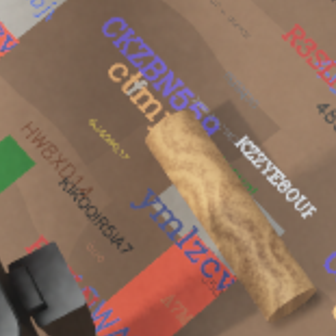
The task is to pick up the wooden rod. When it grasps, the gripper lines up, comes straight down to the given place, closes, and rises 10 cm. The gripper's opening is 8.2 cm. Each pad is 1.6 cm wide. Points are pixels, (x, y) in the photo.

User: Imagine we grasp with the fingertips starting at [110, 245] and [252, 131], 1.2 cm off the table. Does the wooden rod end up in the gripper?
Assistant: Yes
